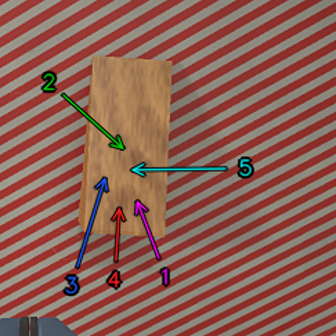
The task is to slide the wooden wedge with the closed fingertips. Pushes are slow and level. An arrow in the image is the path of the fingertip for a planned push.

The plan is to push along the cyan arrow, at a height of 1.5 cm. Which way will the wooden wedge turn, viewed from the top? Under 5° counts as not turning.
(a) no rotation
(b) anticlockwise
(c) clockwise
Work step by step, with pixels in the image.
The push goes from (225, 168) to (132, 169).
In the image, it goes mostly left.
The center of mass is at (123, 168).
The push's line passes through the center of mass.
Pushing left, through the center of mass, slides it with almost no turn.
Answer: a
